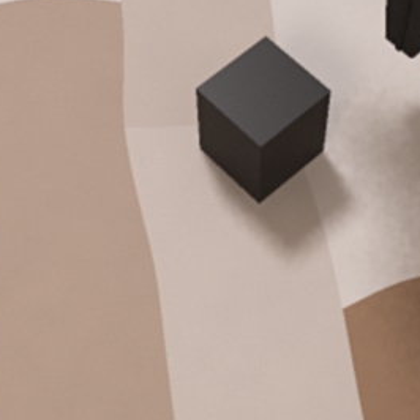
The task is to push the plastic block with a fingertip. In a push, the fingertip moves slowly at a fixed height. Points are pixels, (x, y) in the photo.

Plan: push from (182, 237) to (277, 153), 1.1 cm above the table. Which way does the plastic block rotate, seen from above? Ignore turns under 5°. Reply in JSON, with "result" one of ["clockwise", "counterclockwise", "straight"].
{"result": "counterclockwise"}
